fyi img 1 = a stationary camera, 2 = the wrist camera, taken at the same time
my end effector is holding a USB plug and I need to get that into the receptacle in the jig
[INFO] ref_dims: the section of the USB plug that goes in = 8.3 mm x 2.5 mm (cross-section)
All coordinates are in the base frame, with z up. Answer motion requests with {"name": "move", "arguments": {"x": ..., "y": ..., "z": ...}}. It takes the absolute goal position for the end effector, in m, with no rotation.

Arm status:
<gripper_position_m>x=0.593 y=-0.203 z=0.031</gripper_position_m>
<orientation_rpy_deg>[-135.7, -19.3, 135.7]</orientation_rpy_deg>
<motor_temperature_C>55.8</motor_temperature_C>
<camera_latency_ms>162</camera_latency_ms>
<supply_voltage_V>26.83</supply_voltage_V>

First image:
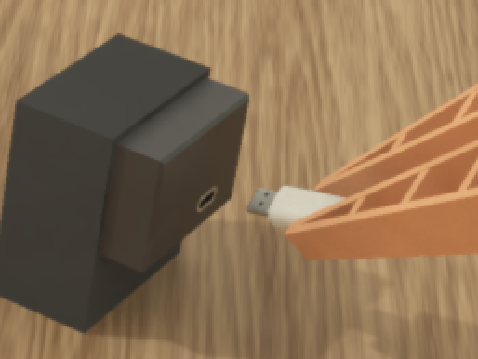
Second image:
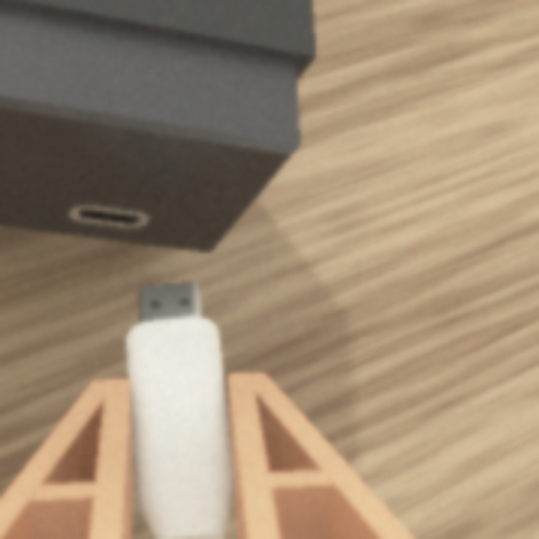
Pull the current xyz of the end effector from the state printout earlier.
x=0.593 y=-0.203 z=0.031
